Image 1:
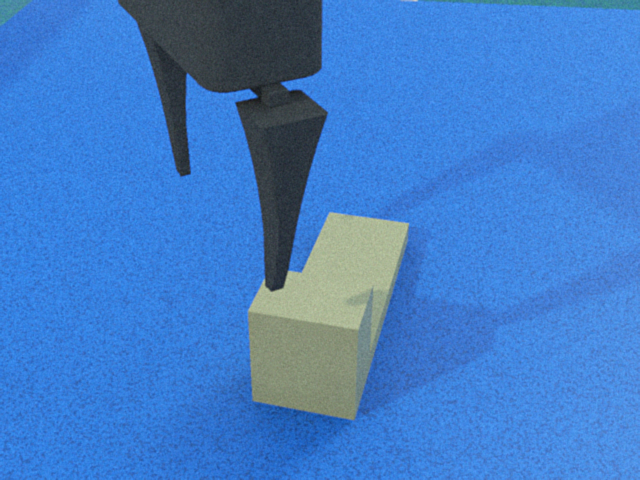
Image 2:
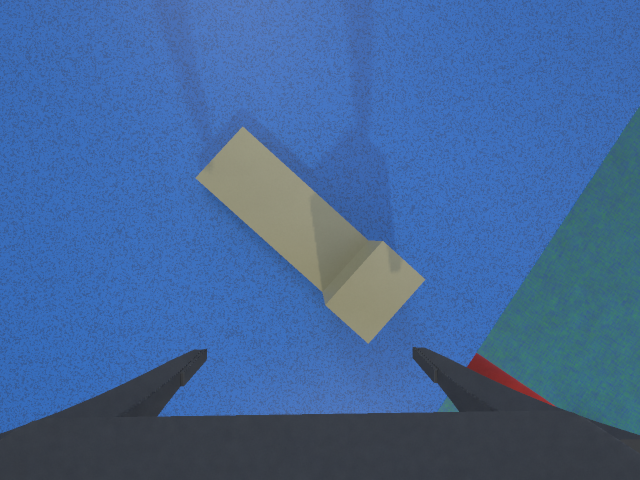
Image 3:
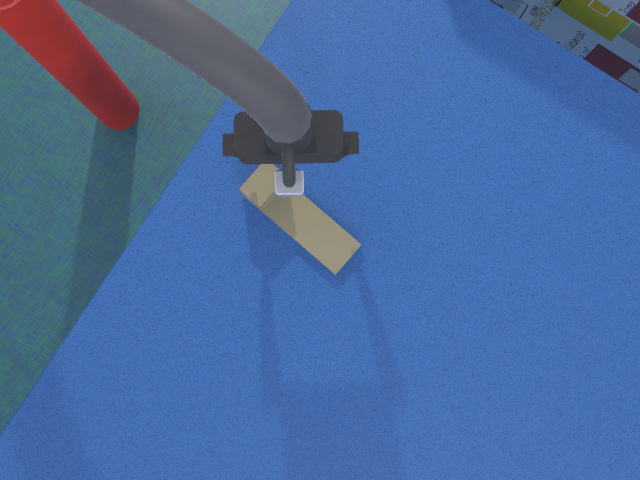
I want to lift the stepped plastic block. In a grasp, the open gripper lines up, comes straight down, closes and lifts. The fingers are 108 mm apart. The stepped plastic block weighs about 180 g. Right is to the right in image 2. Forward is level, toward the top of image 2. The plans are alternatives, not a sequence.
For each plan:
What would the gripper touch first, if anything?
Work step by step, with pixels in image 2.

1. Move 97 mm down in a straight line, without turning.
Path of the gripper's tip: [310, 353] to [310, 310]
Height above the table: 86 mm to -11 mm
After 86 mm, a finger hits the table at [378, 316].
Answer: The table

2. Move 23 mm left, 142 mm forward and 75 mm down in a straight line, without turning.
Path of the gripper's tip: [310, 353] to [281, 134]
Height above the table: 86 mm to 11 mm
After 58 mm, a finger hits the stepped plastic block at [387, 249].
Answer: The stepped plastic block

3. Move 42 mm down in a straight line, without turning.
Path of the gripper's tip: [310, 353] to [310, 329]
Height above the table: 86 mm to 44 mm
Nothing is in the way.
Answer: Nothing

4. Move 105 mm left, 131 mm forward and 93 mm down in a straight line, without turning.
Path of the gripper's tip: [310, 353] to [183, 153]
Height above the table: 86 mm to -7 mm
After 55 mm, a finger hits the stepped plastic block at [351, 275].
Answer: The stepped plastic block
